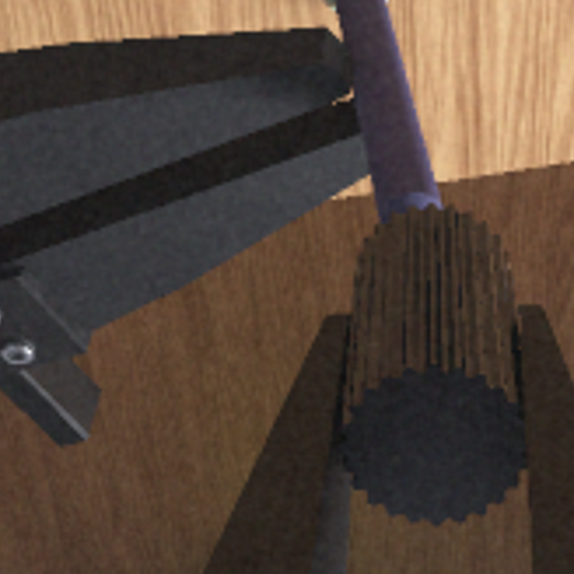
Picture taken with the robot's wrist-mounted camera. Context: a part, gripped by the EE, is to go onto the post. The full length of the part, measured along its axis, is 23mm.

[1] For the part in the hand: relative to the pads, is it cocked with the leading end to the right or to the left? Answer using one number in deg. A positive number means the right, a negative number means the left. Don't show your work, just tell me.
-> -2

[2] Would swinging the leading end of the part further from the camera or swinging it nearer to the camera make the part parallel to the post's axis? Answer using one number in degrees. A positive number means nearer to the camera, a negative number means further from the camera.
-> 12

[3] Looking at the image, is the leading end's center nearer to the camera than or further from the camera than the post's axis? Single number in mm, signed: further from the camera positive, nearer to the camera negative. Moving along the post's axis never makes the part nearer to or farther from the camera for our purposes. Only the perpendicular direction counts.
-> -5.0

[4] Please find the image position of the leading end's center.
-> (433, 272)

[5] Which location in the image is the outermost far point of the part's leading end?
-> (445, 333)

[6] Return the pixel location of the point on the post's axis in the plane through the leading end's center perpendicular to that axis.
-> (434, 312)

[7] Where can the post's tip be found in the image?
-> (414, 228)

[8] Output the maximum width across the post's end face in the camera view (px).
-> 37 px

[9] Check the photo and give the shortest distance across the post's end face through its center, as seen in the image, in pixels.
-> 28 px

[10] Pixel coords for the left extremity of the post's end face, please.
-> (396, 232)

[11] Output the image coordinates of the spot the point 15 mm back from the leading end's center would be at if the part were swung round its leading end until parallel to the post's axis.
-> (464, 399)

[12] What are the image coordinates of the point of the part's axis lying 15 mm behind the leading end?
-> (434, 376)

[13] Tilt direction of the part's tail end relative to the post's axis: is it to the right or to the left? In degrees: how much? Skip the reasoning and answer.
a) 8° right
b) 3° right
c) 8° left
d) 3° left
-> c

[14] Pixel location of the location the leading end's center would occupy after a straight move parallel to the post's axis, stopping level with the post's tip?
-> (412, 190)
